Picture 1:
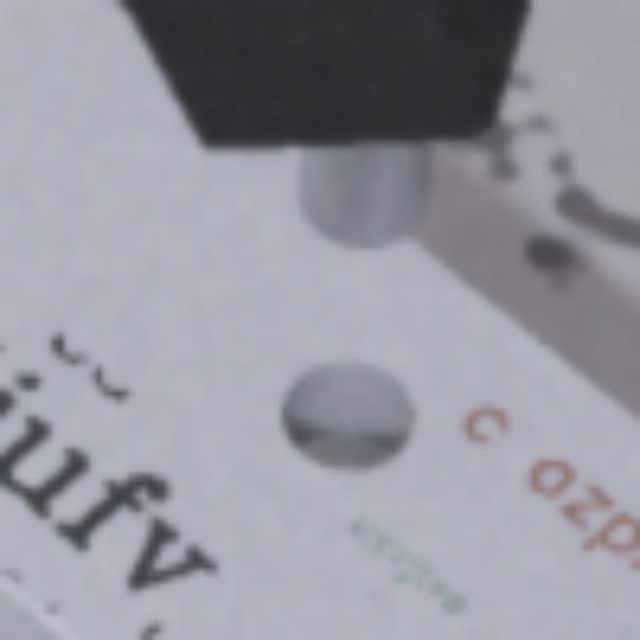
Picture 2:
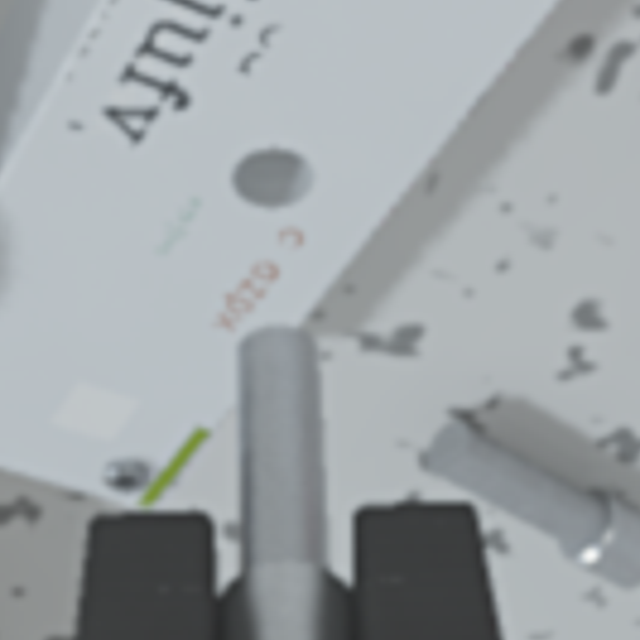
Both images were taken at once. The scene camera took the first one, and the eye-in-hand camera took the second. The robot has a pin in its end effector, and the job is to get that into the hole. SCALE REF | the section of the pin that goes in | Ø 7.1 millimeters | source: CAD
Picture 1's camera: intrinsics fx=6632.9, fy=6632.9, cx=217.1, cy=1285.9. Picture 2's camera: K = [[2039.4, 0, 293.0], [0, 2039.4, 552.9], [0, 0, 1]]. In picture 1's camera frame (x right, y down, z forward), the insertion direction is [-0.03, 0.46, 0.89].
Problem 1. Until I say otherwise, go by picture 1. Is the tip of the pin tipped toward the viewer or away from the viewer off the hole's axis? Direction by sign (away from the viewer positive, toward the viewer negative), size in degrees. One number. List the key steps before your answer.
If it were straight, the pin would be seen about 37° from end-on
It's seen about 37° from end-on
Its back end leans 37 - 37 = 0°
So: 0
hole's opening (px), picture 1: (348, 416)
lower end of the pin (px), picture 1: (363, 195)
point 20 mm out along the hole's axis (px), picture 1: (365, 199)
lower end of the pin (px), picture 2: (277, 353)
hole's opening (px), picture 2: (272, 178)
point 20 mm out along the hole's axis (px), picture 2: (278, 349)
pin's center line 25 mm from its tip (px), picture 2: (286, 603)
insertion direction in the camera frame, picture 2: [-0.03, -0.82, 0.58]
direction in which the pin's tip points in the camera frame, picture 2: [-0.03, -0.82, 0.58]
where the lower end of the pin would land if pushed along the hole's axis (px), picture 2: (271, 177)
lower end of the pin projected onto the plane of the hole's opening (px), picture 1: (346, 417)
